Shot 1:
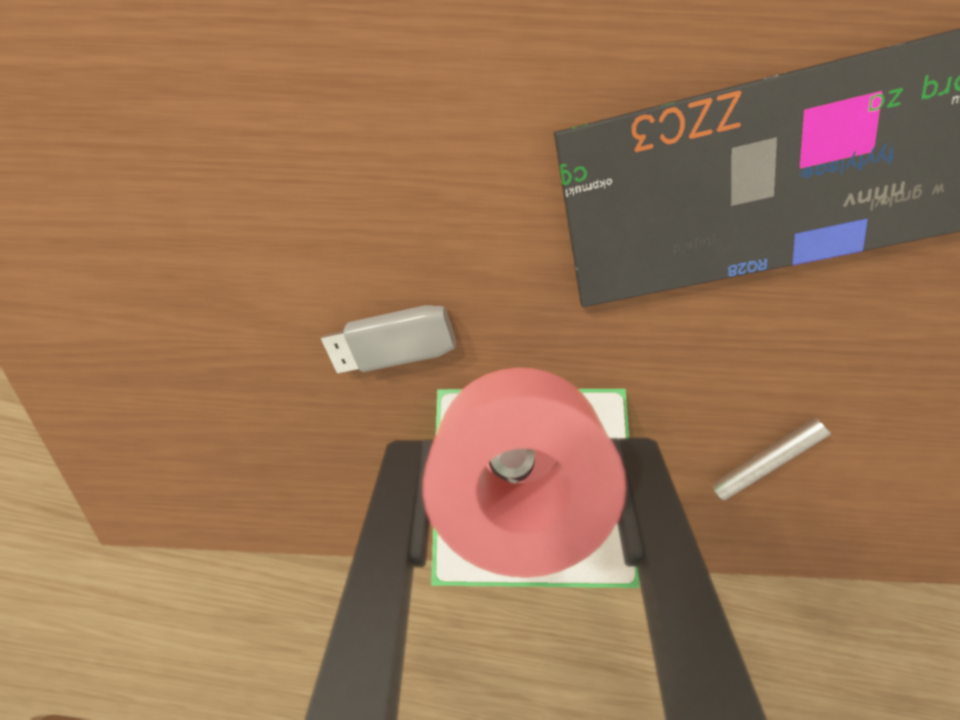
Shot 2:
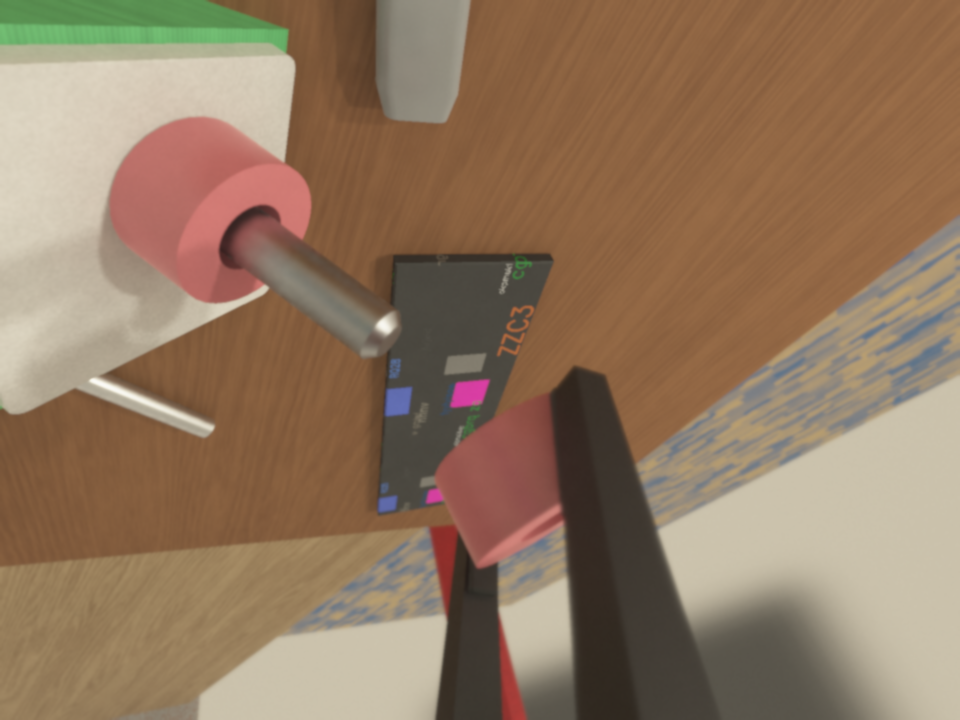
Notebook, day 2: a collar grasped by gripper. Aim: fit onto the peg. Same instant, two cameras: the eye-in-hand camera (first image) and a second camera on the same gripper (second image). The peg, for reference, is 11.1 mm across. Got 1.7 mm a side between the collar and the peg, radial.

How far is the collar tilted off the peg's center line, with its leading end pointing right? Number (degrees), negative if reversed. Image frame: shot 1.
0
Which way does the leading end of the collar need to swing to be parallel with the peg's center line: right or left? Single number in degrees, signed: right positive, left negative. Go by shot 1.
0
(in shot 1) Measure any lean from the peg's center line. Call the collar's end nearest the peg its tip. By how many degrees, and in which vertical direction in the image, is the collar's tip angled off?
29° up
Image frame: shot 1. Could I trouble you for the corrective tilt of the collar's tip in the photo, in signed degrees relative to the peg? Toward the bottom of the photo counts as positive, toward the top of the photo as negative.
+29°
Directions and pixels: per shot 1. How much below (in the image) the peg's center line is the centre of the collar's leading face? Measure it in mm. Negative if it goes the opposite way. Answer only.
0.3
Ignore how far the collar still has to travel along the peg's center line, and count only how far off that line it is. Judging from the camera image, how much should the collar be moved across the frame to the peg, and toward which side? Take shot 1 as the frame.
1.2 mm toward the left
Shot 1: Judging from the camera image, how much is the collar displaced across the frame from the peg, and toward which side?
1.2 mm toward the right
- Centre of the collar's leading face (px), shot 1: (519, 447)
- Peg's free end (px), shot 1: (512, 453)
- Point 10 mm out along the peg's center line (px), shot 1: (512, 451)
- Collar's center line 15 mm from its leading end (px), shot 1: (523, 489)
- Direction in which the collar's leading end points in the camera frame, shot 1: [0.03, -0.25, 0.97]
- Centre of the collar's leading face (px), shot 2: (510, 439)
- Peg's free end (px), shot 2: (389, 341)
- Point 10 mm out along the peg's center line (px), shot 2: (431, 373)
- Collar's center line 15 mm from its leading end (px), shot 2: (555, 514)
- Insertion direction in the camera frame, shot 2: [-0.80, -0.59, 0.10]
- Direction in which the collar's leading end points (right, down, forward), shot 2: [-0.48, -0.76, 0.44]
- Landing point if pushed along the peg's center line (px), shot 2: (386, 346)
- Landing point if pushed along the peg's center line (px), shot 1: (517, 455)
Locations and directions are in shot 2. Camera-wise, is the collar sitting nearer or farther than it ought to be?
farther
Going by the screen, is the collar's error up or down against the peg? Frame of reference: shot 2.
The error is down on the screen.
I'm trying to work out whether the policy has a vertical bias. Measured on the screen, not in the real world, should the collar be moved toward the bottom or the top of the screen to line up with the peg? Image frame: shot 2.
Top
